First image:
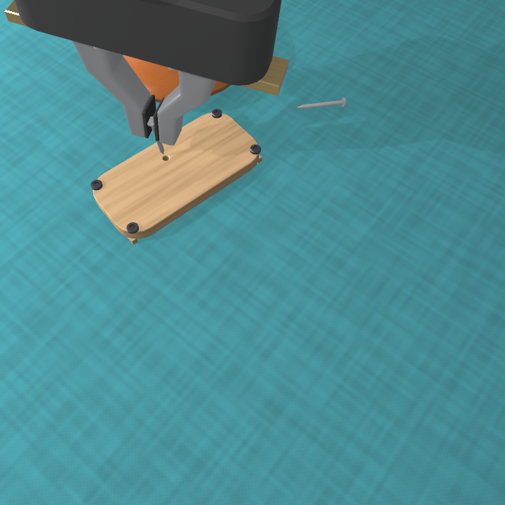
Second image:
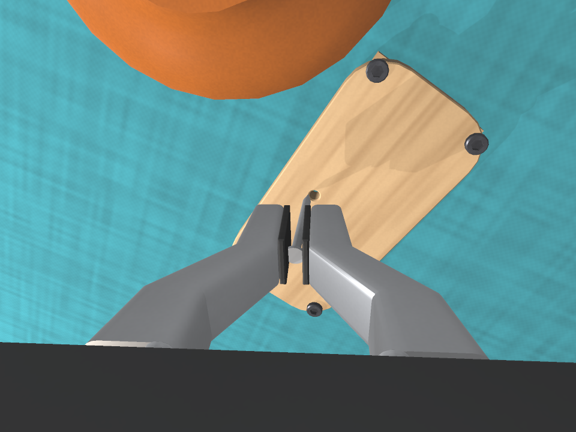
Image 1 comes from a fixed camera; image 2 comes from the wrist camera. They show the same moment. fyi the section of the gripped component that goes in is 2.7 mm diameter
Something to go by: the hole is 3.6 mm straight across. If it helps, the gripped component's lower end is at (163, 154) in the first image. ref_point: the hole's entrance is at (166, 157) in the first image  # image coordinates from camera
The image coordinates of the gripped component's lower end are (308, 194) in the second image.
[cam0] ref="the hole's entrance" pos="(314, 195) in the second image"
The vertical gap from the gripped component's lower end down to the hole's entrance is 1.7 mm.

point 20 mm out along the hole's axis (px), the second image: (307, 224)
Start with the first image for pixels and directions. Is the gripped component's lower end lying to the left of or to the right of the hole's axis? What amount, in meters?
left, 0.0011 m
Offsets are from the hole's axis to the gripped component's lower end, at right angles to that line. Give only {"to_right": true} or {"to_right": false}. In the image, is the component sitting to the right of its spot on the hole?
{"to_right": false}
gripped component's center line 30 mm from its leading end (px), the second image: (295, 253)
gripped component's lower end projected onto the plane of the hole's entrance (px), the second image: (308, 192)
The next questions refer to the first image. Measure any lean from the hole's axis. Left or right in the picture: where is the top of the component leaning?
Left
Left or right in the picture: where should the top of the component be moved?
Right
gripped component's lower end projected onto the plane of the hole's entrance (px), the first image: (163, 155)
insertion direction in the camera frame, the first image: [0.01, 0.49, 0.87]
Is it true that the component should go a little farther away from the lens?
No
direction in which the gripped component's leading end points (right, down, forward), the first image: [0.05, 0.38, 0.92]
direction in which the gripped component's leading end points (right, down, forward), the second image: [0.16, -0.59, 0.79]
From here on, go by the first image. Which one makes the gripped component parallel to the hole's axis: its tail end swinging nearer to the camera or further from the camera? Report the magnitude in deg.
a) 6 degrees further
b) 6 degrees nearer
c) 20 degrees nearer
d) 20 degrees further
a
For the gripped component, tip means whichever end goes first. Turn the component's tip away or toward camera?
toward
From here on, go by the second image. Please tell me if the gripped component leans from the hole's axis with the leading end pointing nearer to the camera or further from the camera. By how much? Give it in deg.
nearer, 7 degrees
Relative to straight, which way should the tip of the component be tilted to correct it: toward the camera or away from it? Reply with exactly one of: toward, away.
away
